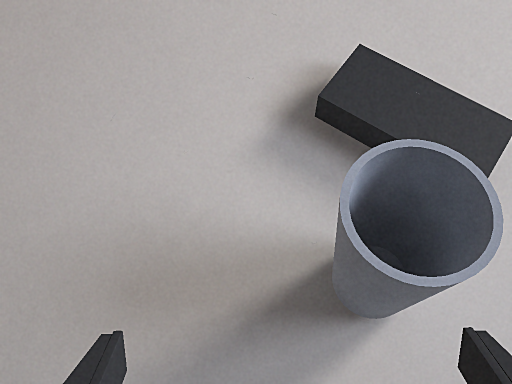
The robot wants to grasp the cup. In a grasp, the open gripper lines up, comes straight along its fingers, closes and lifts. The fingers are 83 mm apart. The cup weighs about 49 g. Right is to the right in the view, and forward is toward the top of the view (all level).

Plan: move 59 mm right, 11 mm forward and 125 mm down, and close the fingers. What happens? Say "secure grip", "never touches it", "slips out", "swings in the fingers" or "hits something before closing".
never touches it

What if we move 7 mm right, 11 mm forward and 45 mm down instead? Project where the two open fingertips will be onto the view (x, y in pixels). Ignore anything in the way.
[180, 339] and [426, 337]

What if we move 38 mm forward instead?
[140, 211] and [435, 208]

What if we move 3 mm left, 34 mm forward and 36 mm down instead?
[152, 265] and [395, 263]

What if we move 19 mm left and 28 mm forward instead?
[68, 243] and [372, 240]

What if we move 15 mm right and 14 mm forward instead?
[188, 294] and [506, 291]

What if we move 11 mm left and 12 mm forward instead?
[86, 303] and [407, 300]
